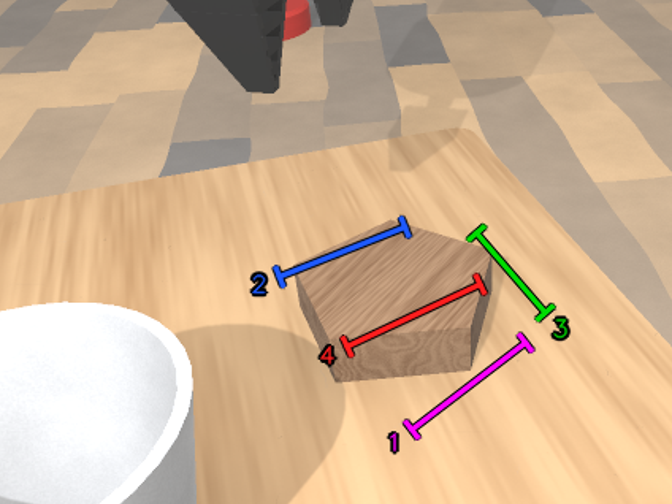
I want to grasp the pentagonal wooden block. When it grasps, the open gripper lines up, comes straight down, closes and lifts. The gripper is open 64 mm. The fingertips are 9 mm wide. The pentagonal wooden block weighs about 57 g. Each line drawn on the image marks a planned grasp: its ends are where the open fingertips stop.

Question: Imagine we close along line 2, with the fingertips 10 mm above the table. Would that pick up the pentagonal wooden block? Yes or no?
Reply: No
